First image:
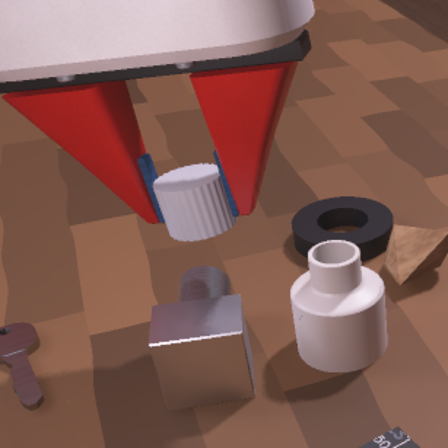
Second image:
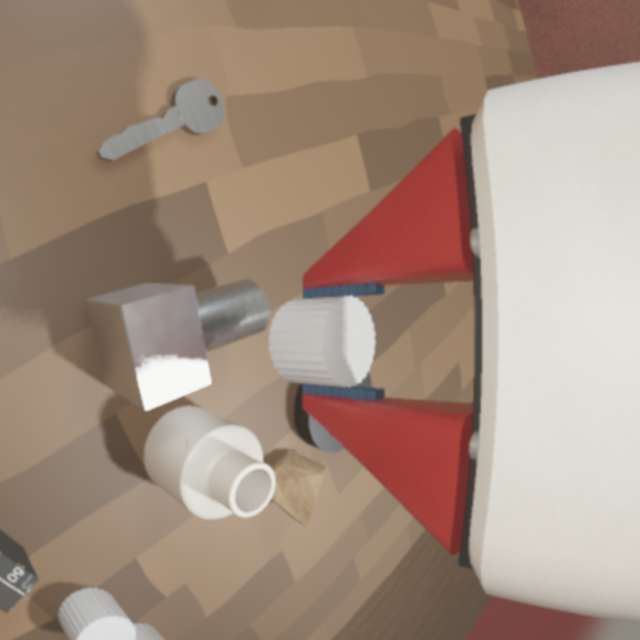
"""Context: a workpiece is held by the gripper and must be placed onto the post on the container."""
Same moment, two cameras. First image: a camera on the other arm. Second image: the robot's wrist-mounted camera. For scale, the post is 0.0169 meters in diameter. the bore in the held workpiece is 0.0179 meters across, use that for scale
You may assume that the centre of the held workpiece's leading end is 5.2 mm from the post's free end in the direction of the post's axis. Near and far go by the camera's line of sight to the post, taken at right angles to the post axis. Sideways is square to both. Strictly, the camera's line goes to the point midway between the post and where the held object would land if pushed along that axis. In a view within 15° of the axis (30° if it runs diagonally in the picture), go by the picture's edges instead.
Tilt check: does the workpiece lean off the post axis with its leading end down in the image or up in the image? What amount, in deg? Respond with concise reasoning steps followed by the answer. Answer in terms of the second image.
Leading end at (298, 341)
10 mm back along its center line: (328, 341)
If it were straight, that would be at (326, 346)
The difference has a component of 5.2 px up in the image
At about 3.93 px/mm, that's 5.2 / 3.93 = 1.3 mm
Its rear end leans asin(1.3 / 10) = 7° that way, so its leading end points down in the image
Final answer: 7 degrees down
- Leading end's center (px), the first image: (203, 225)
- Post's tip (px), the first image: (333, 252)
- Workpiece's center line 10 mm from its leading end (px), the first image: (194, 197)
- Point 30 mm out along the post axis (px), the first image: (325, 167)
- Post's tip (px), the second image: (253, 490)
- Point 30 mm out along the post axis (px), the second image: (333, 534)
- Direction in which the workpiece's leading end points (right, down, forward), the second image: [-0.70, 0.00, 0.71]
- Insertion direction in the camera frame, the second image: [-0.67, -0.12, 0.74]
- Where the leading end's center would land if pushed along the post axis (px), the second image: (284, 338)
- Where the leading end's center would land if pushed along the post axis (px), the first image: (206, 239)
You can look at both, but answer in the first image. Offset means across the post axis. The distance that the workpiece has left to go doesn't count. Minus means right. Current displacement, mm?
39.4 mm
